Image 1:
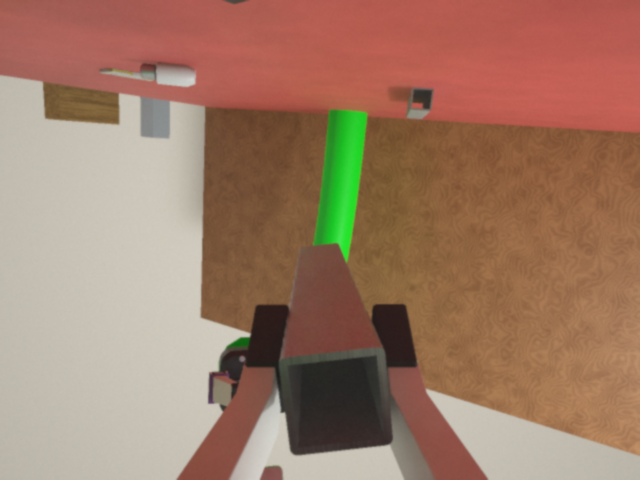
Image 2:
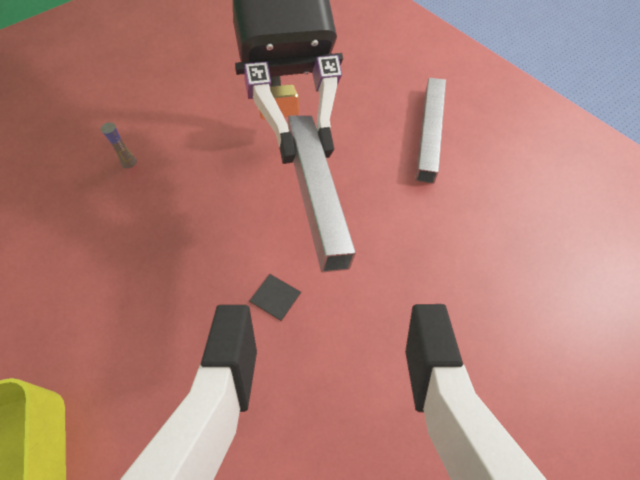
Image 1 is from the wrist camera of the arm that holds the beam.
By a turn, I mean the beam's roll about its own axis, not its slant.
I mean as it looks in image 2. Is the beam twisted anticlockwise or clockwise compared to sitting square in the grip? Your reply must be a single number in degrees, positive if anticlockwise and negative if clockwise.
-5.7

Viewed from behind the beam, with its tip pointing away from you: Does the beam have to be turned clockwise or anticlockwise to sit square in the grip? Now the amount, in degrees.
5.7° clockwise

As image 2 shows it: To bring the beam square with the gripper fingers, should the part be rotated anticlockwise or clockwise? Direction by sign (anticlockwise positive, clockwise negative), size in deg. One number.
5.7

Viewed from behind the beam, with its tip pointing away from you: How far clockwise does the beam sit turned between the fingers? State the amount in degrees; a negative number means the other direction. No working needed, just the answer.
-5.7
